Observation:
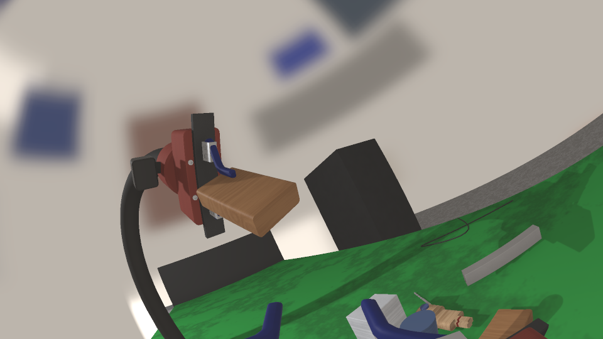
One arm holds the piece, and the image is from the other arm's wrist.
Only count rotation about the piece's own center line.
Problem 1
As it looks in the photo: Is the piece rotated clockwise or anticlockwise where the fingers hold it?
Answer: anticlockwise

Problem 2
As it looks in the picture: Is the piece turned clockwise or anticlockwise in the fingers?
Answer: anticlockwise
